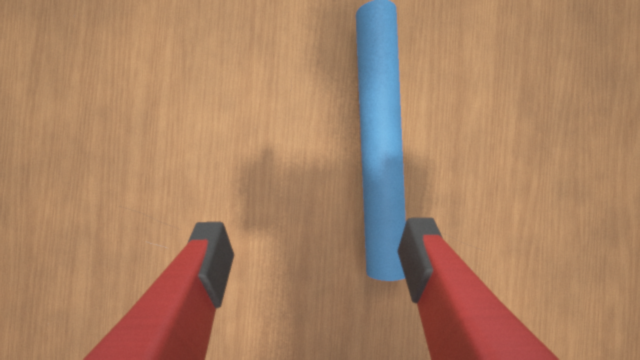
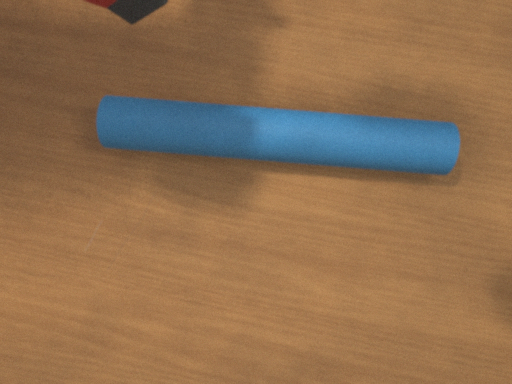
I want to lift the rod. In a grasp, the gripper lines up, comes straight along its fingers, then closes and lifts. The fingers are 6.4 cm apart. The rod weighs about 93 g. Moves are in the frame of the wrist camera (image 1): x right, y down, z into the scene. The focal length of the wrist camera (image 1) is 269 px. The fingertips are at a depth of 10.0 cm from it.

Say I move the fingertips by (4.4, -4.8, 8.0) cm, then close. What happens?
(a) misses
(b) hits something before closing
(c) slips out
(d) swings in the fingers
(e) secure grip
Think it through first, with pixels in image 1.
Open fingertips: (335, 140) and (429, 139)
Their height above the table: 1.5 cm
Way in: clear.
The fingers overlap it by 2.2 cm from their tips.
Width at the pads: 2.6 cm
Once gripped, the pads press on it head-on.
Weight: about 93 g
Center of mass: (381, 142)
The pads can hold that.
Answer: e

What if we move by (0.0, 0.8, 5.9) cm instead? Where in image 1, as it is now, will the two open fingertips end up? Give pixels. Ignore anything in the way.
(263, 231) and (371, 229)

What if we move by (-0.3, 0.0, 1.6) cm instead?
(235, 230) and (382, 227)
